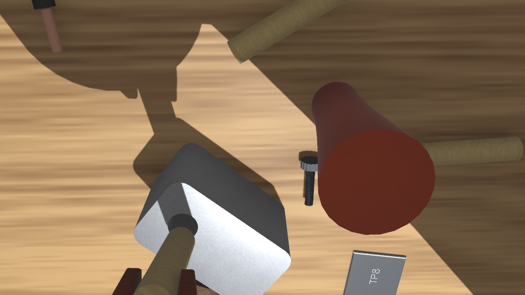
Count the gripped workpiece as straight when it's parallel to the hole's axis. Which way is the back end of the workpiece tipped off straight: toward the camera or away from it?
The back end is tipped toward the camera.
